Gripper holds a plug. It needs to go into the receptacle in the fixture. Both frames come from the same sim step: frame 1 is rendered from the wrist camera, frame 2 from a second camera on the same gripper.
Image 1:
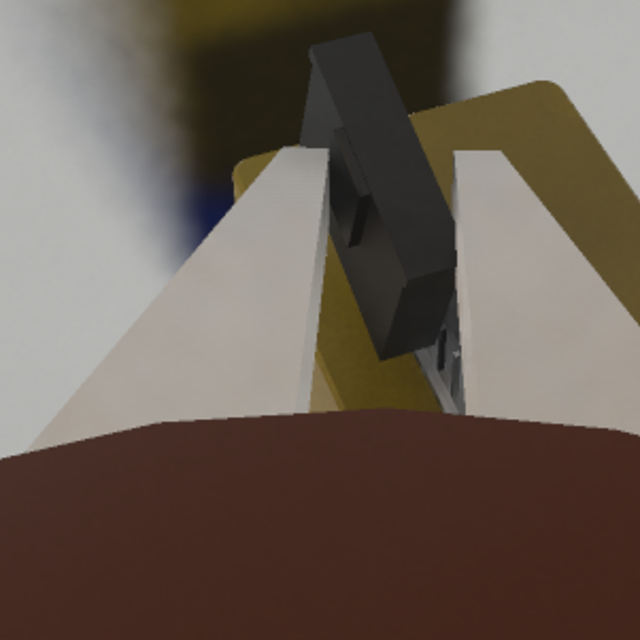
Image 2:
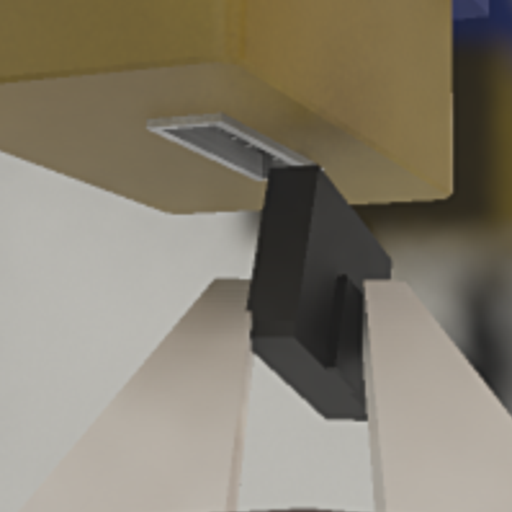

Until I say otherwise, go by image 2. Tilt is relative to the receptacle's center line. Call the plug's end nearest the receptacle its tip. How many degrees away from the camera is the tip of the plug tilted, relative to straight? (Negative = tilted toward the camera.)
14°
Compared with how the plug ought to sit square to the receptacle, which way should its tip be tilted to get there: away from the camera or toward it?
Toward it
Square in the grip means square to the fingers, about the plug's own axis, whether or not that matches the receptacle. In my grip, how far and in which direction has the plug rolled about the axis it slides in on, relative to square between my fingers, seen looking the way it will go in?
22° counterclockwise
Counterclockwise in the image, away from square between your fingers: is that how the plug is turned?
Yes
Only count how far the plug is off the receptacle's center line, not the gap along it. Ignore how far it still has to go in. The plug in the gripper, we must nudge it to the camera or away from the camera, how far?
To the camera, 11.9 mm.
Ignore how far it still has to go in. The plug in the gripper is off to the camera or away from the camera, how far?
Away from the camera, 11.9 mm.
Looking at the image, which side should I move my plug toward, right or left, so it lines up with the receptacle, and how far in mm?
Left, 11.9 mm
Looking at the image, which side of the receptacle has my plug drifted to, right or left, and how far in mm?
Right, 11.9 mm
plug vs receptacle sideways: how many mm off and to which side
11.9 mm, right
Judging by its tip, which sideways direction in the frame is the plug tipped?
Right
